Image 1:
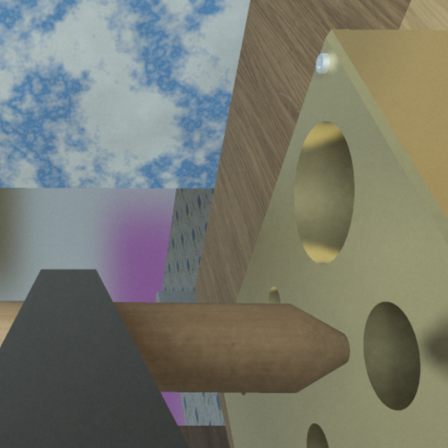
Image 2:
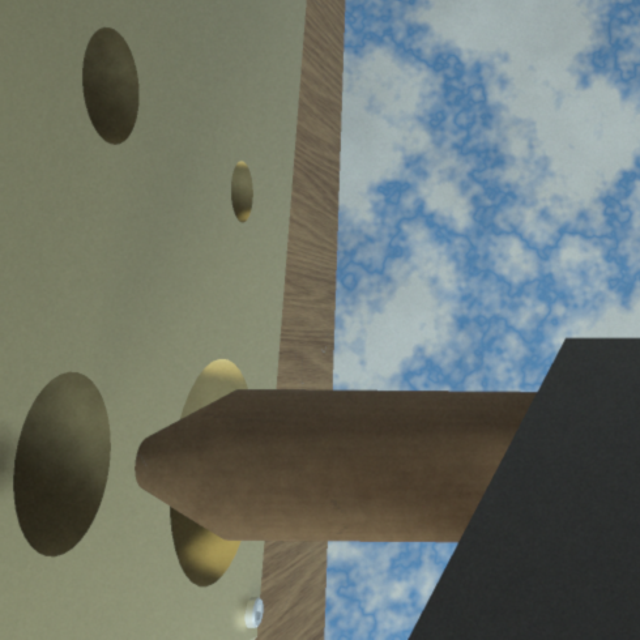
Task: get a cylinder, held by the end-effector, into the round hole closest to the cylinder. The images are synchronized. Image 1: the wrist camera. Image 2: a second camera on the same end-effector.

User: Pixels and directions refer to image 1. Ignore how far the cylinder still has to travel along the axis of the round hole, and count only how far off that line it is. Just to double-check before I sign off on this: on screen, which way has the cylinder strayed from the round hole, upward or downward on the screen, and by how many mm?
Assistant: Upward, 1.2 mm

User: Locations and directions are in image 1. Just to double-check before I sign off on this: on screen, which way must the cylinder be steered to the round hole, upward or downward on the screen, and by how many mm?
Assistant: Downward, 1.2 mm

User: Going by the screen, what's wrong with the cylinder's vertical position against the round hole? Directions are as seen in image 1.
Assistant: It's high

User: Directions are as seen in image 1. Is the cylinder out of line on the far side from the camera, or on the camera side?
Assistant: On the far side from the camera, 0.8 mm.

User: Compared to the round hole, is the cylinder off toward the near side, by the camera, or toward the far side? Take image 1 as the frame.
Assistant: Toward the far side, 0.8 mm.

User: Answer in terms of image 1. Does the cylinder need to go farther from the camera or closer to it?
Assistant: Closer to the camera, by 0.8 mm.
